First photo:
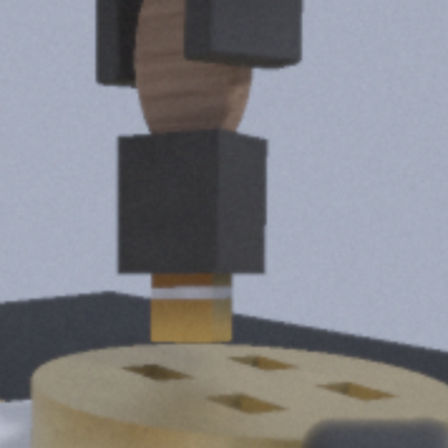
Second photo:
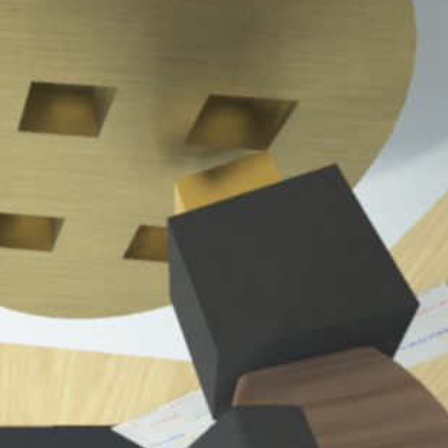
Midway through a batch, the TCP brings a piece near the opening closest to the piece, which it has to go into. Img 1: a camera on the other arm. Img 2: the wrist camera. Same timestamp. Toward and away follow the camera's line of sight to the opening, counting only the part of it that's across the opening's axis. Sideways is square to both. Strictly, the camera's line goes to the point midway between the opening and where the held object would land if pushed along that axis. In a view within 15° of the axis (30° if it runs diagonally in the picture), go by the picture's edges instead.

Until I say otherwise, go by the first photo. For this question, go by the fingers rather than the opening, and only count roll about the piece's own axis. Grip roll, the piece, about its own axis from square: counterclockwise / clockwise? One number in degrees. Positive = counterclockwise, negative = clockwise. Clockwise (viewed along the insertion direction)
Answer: +27
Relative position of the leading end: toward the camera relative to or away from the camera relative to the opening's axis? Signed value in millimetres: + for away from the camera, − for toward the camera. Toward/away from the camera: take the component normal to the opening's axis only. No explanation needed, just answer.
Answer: +3.4
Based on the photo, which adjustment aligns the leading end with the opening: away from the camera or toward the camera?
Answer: toward
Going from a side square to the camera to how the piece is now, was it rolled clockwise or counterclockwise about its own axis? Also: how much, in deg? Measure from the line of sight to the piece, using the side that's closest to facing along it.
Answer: clockwise, 28 degrees
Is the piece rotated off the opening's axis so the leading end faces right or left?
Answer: right
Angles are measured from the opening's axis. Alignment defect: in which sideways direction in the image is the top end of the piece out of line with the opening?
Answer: Left
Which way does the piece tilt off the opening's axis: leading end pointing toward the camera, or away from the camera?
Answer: toward
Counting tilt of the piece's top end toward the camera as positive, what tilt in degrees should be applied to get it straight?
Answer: 8°
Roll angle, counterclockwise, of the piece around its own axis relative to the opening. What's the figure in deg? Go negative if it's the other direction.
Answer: +27
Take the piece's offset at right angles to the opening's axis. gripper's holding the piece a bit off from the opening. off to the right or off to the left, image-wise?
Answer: to the right
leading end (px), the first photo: (191, 341)
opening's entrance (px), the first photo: (156, 372)
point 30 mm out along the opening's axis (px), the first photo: (165, 199)
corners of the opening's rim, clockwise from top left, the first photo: (118, 367), (155, 364), (195, 377), (157, 381)
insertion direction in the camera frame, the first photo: [-0.03, 0.96, 0.28]
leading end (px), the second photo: (217, 183)
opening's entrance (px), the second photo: (239, 123)
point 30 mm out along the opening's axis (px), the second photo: (287, 264)
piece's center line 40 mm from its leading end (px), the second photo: (315, 401)
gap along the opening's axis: 5.2 mm
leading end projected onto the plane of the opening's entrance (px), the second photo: (211, 162)
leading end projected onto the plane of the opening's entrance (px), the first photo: (189, 370)
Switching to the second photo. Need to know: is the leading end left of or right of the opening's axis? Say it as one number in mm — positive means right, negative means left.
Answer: -4.7
